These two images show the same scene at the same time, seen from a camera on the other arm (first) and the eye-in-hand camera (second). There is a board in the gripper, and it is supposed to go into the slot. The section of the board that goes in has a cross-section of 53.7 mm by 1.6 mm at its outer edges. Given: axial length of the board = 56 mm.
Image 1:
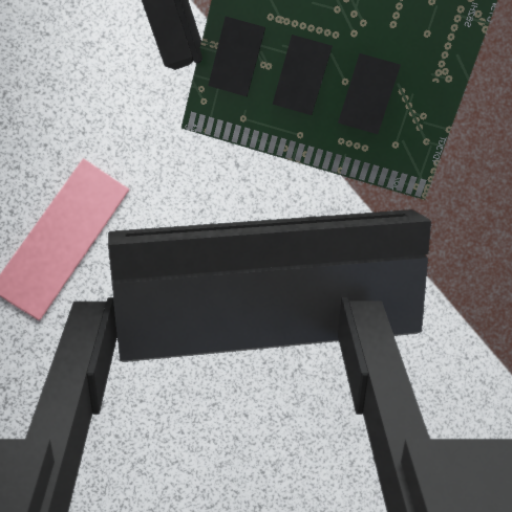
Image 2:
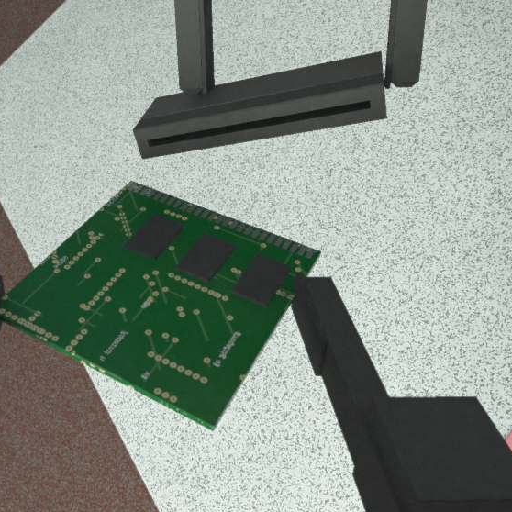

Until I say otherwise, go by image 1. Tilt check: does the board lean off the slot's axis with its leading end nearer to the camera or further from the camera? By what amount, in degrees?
nearer, 5°

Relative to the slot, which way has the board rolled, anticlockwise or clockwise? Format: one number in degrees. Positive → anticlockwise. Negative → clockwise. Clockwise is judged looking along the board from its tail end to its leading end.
-20

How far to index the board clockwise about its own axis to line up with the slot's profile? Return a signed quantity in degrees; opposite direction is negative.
-20

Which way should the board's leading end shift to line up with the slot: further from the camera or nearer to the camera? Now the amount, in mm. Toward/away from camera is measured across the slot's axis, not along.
nearer, 21.4 mm

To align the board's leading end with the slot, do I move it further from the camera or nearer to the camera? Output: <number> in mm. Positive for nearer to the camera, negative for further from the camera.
21.4

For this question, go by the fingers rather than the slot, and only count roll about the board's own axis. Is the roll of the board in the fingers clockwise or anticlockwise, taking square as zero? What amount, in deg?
0°

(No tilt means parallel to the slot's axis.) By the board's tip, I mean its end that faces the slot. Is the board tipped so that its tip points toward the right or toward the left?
Its tip points toward the left.

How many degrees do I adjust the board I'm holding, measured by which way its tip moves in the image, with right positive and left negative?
17°

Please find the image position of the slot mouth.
[269, 224]

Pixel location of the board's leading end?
[300, 163]

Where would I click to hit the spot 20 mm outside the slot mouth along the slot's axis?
[269, 114]

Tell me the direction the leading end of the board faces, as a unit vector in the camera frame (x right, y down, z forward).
[-0.26, 0.91, 0.32]

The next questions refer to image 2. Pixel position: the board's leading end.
[220, 215]

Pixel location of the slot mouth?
[251, 125]

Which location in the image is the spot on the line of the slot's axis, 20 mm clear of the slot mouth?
[238, 162]

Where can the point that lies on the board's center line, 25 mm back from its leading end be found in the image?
[170, 274]

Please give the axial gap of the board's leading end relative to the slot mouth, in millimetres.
7.5 mm

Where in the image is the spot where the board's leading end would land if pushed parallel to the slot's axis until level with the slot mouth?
[225, 201]

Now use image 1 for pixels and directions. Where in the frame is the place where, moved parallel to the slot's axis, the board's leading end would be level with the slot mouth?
[300, 198]
